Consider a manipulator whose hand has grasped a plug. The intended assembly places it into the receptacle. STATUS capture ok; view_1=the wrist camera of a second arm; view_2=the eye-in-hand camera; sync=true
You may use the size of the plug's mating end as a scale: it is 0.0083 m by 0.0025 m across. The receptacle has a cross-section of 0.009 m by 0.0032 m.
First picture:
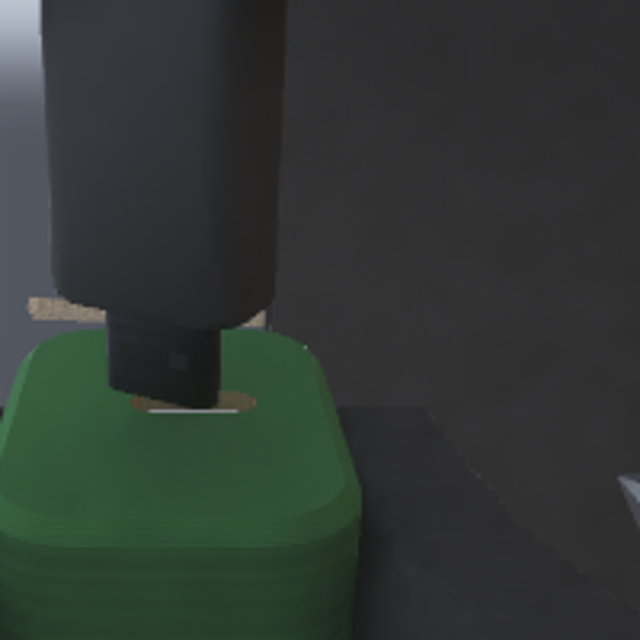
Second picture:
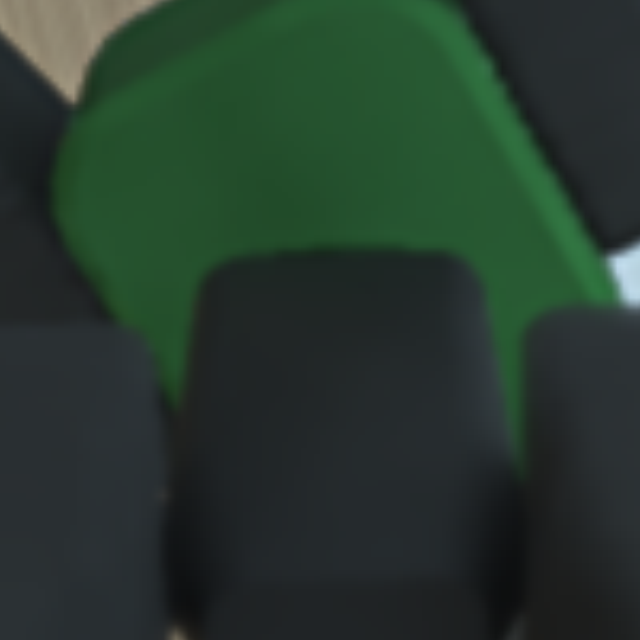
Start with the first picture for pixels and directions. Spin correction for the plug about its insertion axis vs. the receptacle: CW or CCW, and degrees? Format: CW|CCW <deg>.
CCW 28

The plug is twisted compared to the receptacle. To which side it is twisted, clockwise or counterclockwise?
Clockwise

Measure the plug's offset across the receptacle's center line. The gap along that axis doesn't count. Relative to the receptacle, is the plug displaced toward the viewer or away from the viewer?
Toward the viewer

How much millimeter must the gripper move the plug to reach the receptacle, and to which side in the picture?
2.1 mm to the right

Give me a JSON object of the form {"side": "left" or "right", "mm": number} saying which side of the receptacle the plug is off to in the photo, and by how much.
{"side": "left", "mm": 2.1}

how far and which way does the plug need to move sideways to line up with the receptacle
2.1 mm right
